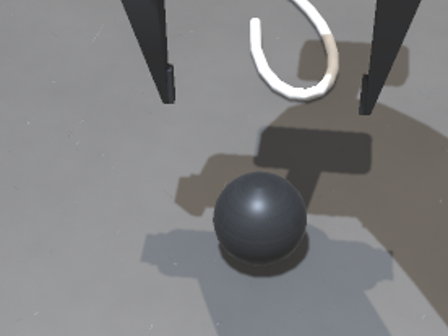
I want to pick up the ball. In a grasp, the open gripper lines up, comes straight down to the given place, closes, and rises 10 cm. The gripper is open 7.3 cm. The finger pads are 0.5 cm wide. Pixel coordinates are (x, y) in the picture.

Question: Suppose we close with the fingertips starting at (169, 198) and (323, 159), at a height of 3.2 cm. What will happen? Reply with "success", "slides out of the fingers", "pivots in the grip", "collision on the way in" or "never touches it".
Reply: slides out of the fingers
